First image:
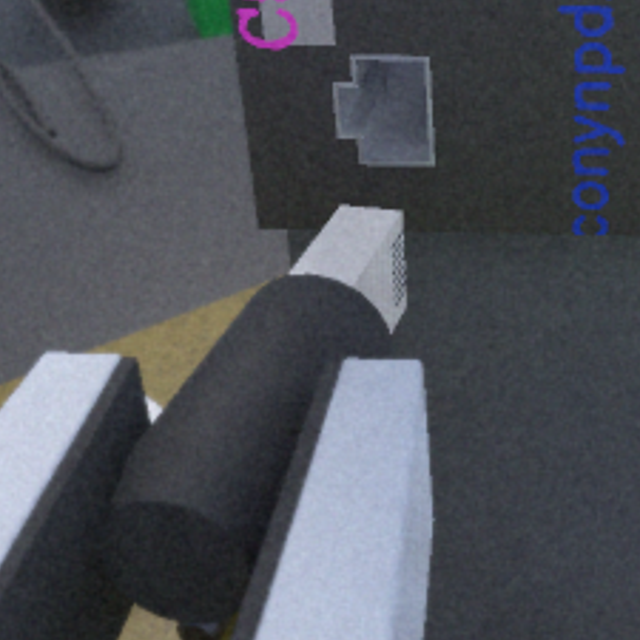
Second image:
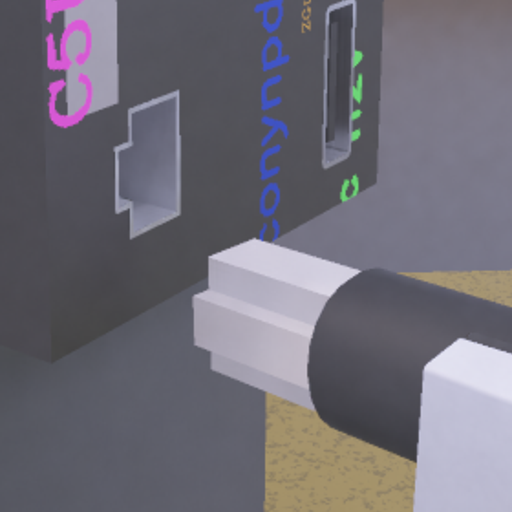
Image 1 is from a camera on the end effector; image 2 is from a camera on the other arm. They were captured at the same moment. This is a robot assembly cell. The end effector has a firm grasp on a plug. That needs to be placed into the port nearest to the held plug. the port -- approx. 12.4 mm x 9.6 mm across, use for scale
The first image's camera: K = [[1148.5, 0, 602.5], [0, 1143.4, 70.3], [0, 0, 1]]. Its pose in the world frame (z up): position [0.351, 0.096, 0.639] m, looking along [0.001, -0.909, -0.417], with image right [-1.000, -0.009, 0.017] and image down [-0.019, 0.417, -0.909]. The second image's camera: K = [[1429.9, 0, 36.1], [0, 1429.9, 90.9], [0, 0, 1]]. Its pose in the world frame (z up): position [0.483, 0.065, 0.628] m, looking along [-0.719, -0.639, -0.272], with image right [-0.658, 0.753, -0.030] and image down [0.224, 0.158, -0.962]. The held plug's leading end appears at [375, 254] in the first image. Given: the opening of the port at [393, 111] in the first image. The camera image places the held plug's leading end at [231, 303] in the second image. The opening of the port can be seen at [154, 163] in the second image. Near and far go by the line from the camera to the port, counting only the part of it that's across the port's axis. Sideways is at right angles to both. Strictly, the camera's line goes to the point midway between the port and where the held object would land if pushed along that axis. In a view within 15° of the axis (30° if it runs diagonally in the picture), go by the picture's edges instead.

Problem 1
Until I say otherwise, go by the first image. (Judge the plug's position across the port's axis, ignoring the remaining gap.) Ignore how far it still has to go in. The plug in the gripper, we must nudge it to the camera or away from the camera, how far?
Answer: To the camera, 11.7 mm.
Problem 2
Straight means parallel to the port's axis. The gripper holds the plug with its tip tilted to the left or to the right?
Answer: The tip is tilted to the right.
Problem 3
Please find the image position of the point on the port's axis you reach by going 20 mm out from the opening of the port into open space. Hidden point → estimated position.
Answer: [356, 207]
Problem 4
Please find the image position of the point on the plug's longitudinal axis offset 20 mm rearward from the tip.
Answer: [300, 370]
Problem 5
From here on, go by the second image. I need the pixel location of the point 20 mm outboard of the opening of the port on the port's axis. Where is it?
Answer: [331, 205]
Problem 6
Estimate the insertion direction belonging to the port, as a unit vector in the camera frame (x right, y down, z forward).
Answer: [-0.75, -0.16, 0.64]
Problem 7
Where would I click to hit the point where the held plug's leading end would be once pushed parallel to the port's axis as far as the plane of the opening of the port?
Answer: [149, 278]
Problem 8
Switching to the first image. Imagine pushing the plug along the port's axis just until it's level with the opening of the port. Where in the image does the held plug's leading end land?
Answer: [391, 206]
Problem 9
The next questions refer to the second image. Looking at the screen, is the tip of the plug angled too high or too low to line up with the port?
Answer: Too high
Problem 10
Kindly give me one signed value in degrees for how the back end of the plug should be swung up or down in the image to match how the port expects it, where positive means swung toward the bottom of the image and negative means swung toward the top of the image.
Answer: -2°
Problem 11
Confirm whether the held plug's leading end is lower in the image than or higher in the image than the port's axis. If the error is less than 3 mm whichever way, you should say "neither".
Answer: lower
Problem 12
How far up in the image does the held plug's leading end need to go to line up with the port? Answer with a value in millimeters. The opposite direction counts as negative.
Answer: 11.3
